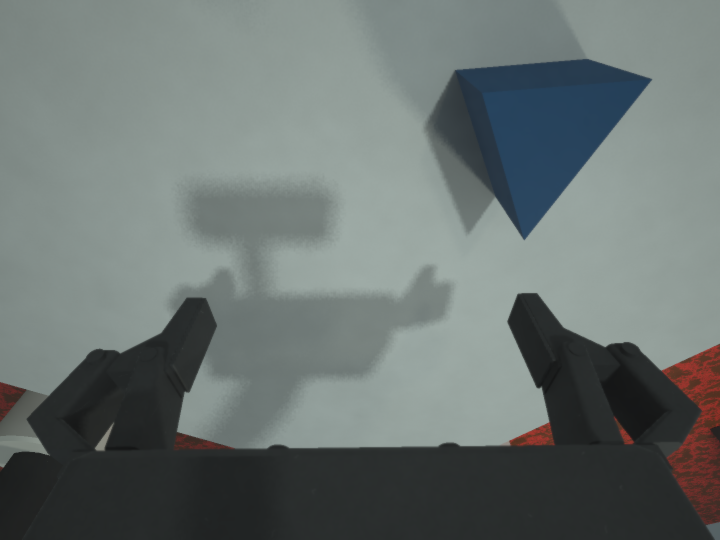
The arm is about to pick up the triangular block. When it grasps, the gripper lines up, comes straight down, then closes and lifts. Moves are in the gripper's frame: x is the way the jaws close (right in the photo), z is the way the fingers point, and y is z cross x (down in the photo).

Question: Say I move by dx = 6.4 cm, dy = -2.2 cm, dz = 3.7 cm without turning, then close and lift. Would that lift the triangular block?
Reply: Yes

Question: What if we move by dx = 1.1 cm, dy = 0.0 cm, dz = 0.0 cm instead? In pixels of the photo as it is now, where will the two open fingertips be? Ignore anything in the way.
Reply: (241, 311) and (541, 307)

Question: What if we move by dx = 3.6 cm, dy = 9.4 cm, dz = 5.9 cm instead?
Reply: (335, 346) and (498, 344)

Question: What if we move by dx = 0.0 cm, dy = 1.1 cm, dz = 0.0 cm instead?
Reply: (220, 331) and (504, 327)
